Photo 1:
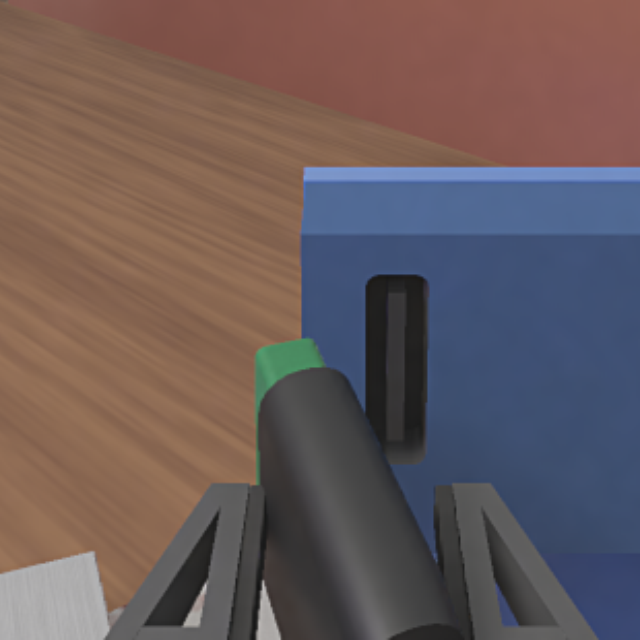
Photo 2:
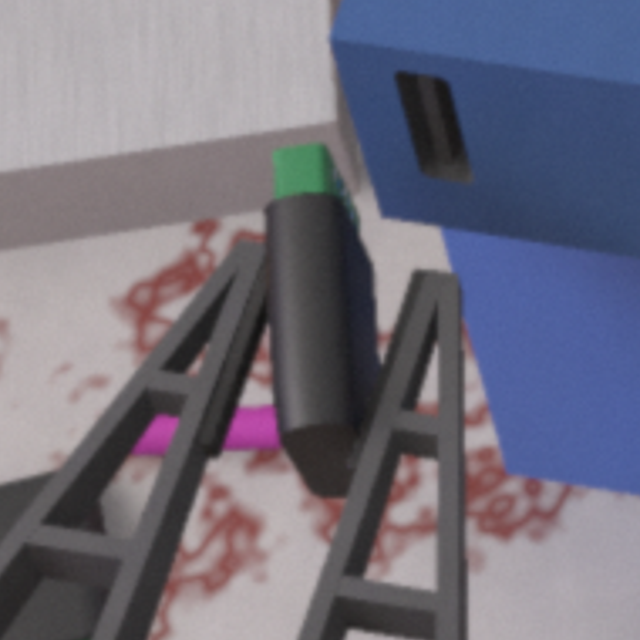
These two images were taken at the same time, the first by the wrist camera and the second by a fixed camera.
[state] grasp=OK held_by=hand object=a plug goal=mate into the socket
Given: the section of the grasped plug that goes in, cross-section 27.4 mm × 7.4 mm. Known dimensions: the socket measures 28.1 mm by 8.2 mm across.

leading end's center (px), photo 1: (284, 430)
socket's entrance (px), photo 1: (396, 372)
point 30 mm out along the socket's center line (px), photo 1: (407, 530)
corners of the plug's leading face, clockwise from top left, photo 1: (254, 346), (315, 334), (312, 506), (256, 520)
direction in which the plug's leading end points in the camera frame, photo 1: [-0.32, -0.39, 0.86]
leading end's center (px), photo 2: (317, 183)
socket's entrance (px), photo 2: (434, 128)
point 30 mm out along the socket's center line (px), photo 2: (371, 312)
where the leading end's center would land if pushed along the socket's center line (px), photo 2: (340, 118)
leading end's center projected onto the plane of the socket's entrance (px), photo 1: (289, 379)
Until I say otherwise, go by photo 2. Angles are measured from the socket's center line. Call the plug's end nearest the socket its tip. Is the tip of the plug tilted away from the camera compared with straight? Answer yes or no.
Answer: no
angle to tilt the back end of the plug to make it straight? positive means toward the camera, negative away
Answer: +3°
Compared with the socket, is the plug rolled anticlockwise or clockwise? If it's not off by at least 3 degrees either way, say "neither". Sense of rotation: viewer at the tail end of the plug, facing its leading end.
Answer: neither
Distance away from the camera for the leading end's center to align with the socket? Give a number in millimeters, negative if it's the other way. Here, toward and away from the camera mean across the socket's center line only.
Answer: -5.6
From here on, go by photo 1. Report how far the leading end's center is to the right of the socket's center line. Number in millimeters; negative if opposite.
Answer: -14.0
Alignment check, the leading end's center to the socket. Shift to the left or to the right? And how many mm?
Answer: 14.0 mm right
